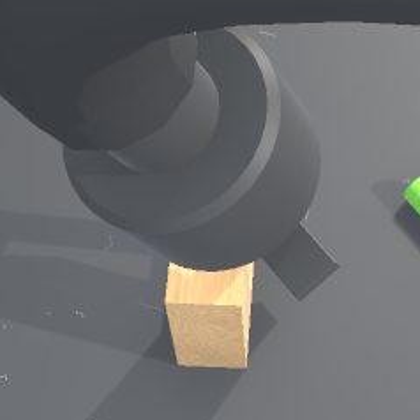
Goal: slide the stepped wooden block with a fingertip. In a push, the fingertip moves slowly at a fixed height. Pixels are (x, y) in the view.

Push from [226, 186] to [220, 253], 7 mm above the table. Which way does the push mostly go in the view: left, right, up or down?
down

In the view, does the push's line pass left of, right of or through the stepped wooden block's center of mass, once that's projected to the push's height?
Through it

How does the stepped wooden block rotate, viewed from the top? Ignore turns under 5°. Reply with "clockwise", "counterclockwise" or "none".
none
